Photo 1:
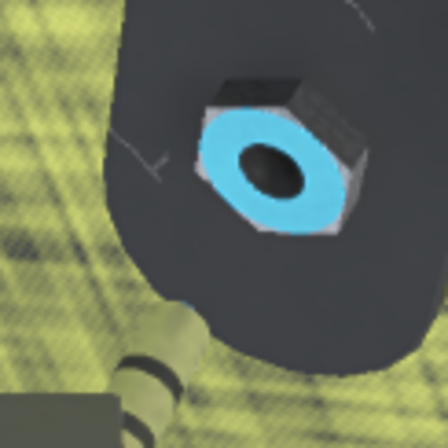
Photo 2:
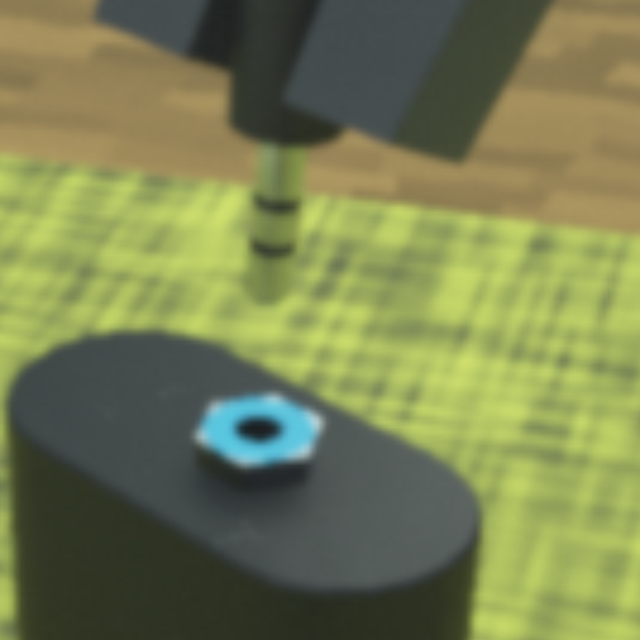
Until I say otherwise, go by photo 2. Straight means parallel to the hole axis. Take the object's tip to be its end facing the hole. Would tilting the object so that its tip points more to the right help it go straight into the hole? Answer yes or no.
yes
